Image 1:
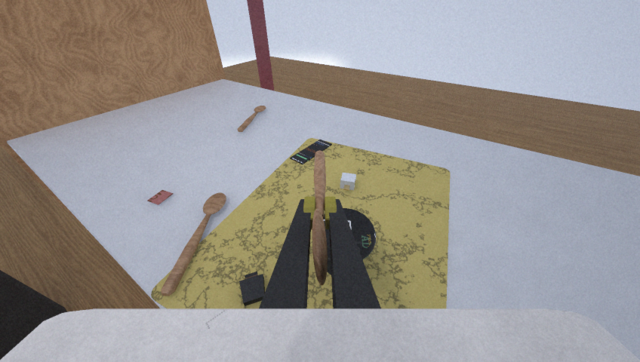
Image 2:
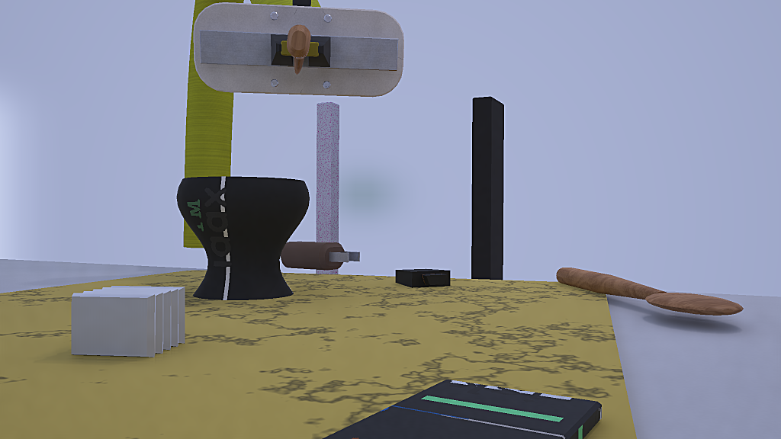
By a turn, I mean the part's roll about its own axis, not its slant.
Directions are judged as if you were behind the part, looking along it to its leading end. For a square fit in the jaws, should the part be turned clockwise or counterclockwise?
clockwise
